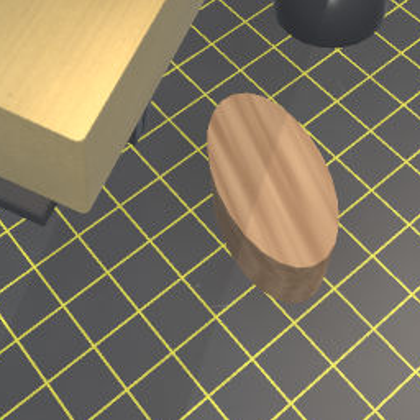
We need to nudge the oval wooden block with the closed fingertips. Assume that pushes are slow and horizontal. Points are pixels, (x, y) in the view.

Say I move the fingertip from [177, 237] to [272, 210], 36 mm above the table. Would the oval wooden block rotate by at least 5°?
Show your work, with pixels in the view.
In the view, it goes mostly right.
The center of mass is at [269, 199]. Projected to the push's height, it's at [270, 180].
The push's line passes below the center of mass.
Pushing right, below the center of mass, turns it counterclockwise.
Answer: Yes
